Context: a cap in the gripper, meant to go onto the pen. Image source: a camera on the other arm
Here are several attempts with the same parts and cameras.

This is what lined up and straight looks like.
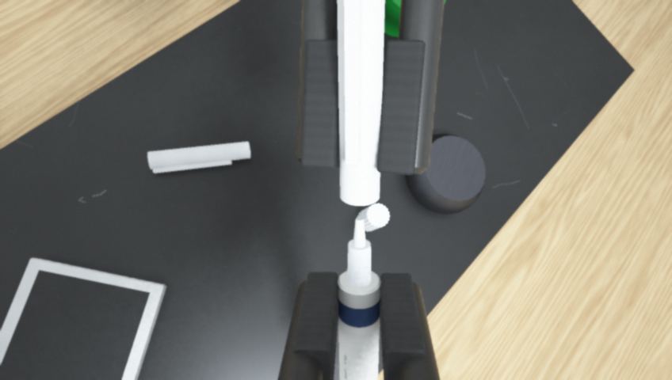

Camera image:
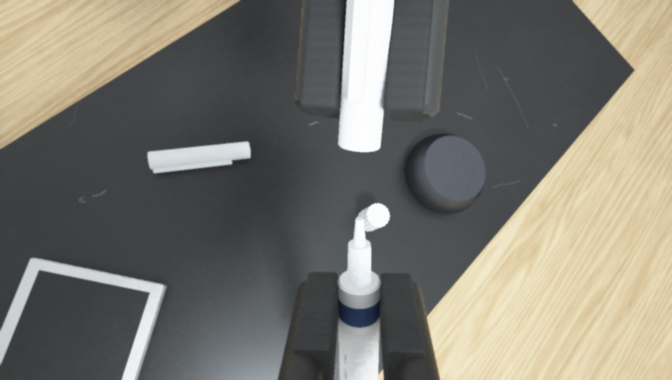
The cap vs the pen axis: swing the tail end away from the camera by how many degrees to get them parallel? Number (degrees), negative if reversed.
-4.3
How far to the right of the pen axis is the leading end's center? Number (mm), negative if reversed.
0
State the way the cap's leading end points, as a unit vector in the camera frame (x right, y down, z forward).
[-0.06, 0.94, 0.34]
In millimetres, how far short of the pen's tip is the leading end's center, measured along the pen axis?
21 mm
